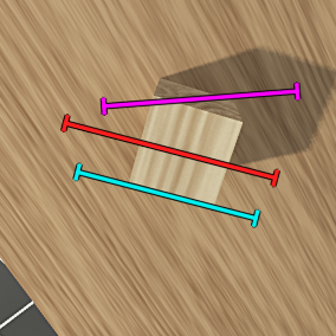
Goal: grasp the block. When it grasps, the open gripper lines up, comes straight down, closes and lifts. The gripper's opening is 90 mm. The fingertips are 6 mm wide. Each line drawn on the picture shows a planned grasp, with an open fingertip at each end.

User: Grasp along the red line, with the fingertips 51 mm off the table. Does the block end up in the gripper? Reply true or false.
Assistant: false
